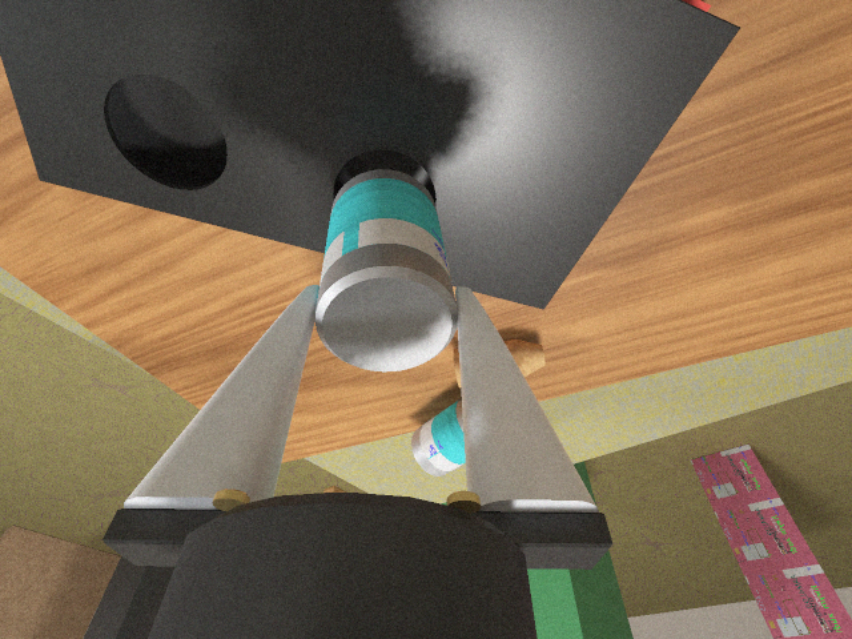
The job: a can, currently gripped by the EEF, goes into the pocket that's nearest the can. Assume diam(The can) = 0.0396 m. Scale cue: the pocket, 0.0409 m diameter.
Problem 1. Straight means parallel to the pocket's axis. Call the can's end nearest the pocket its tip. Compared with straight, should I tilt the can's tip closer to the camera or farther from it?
Closer to the camera.

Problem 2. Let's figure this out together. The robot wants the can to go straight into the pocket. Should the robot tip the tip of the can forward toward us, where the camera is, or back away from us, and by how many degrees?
Forward toward us, 3 degrees.

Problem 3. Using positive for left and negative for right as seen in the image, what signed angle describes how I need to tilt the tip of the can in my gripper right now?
-5°

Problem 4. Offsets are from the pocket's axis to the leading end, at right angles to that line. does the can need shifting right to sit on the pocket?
no

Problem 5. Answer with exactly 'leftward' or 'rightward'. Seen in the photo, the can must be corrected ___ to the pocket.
leftward

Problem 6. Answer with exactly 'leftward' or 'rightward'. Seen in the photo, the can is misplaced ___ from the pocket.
rightward
